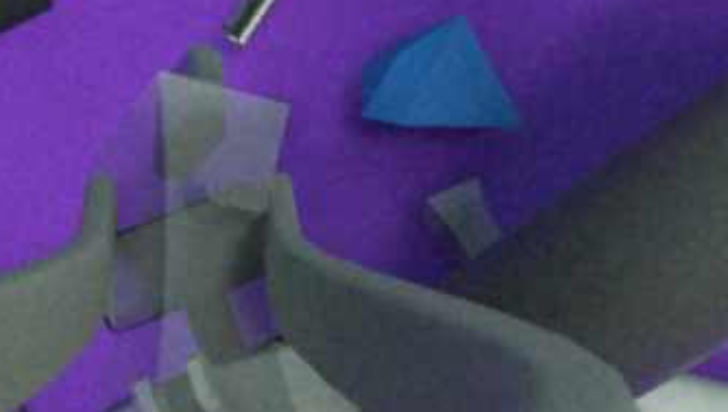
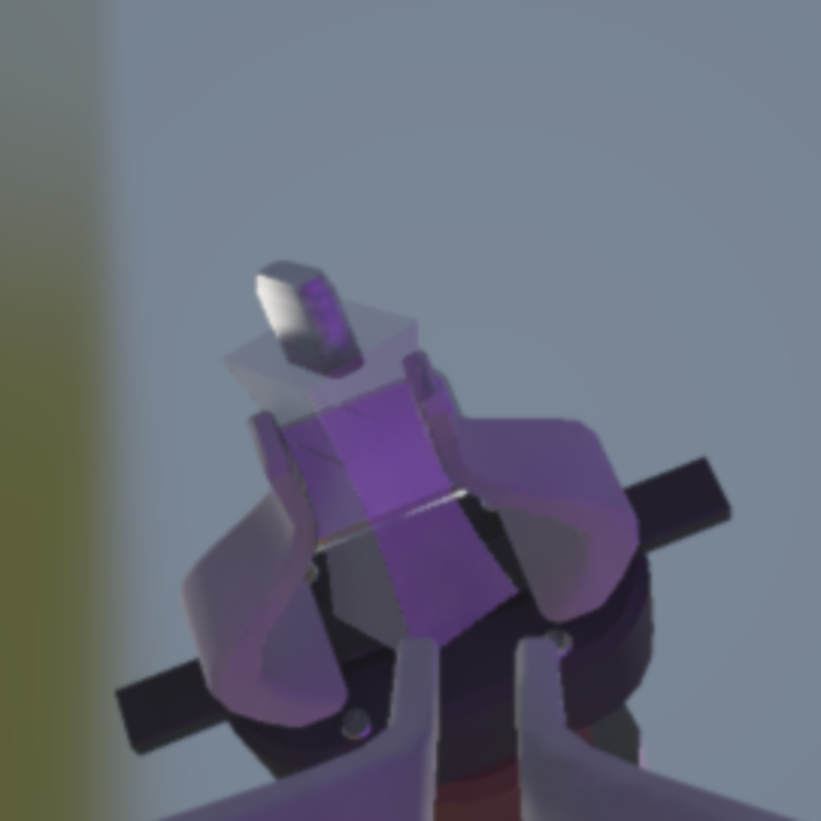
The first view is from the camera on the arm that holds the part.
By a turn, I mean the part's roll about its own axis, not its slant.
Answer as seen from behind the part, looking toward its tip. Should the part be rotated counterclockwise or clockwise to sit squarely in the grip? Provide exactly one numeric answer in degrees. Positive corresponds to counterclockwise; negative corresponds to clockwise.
25
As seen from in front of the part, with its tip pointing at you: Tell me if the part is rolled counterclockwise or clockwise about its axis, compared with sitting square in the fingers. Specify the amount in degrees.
Counterclockwise, 25 degrees
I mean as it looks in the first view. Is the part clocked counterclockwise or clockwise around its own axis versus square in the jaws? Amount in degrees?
Clockwise, 25 degrees
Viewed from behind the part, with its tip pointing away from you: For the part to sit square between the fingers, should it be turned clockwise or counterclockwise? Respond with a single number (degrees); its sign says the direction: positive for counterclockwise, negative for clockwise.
25
